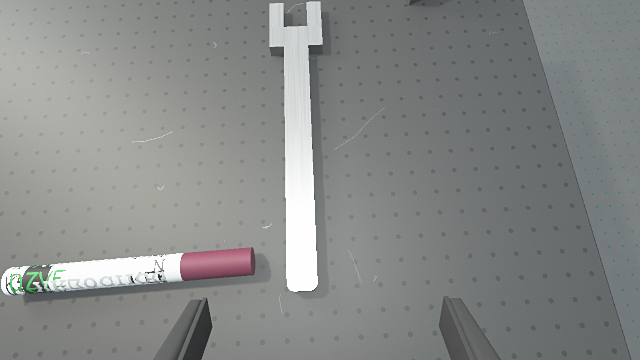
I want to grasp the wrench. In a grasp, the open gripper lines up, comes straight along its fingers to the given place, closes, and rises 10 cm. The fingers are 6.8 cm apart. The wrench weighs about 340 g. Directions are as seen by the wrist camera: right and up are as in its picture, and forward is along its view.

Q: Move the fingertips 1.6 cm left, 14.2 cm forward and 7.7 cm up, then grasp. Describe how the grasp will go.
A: It's held firmly, and lifts cleanly.

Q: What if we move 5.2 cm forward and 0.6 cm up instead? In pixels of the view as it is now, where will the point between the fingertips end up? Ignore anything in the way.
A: [323, 256]

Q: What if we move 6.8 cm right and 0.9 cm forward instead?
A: [538, 301]

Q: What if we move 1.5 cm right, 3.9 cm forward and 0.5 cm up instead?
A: [361, 264]
